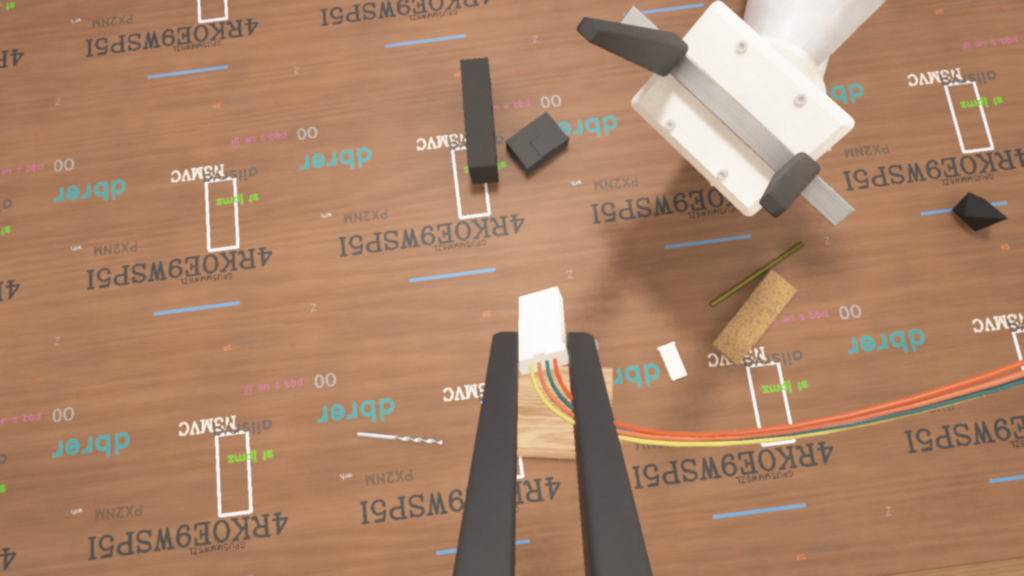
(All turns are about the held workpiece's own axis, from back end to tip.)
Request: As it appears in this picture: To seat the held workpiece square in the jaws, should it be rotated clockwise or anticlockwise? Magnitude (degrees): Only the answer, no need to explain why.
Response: 20° clockwise
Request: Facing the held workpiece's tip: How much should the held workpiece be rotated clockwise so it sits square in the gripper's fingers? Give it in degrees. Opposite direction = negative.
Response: -20
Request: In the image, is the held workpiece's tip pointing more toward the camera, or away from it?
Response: away
